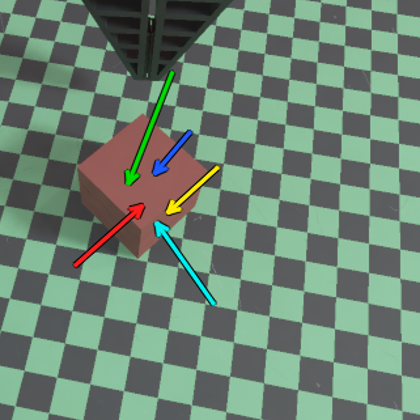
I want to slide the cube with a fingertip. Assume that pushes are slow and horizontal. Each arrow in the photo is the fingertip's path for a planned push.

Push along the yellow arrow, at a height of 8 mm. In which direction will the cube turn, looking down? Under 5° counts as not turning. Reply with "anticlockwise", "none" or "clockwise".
clockwise
